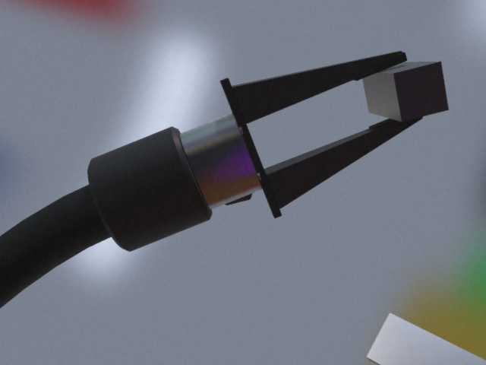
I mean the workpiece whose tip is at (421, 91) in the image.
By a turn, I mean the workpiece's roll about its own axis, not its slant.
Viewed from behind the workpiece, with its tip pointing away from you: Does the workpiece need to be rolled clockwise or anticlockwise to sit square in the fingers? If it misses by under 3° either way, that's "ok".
clockwise
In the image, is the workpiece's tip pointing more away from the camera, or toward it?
toward
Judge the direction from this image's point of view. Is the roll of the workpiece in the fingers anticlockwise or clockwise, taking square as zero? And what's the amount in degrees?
clockwise, 8°
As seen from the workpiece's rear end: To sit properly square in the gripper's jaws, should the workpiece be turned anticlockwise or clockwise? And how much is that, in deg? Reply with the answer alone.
clockwise, 8°
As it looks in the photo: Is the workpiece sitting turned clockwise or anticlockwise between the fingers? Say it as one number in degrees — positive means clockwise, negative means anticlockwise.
8
